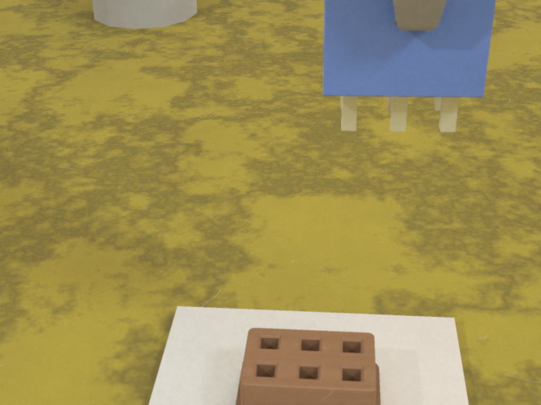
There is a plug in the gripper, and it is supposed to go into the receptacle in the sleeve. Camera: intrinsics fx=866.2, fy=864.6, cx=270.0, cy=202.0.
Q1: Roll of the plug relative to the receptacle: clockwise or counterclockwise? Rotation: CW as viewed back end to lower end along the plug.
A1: counterclockwise
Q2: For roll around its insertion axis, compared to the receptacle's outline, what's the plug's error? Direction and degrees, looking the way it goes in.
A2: Counterclockwise 2°
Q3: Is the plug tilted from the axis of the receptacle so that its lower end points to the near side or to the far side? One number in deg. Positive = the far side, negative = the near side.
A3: +2
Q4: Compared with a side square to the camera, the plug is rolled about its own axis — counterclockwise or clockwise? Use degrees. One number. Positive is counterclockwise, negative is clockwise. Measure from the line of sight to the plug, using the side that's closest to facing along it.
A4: +6
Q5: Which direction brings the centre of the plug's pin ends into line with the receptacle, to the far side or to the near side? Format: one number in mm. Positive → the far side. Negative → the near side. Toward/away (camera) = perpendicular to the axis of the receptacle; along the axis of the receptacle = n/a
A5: -10.5
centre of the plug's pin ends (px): (395, 117)
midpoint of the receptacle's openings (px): (309, 356)
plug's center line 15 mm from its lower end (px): (399, 61)
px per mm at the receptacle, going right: 3.5
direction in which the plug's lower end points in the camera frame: [0.01, 0.85, 0.53]
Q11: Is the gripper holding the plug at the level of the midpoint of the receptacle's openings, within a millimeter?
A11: no
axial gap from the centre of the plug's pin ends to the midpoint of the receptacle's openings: 70.4 mm
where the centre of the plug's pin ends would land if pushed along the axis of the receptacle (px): (380, 337)
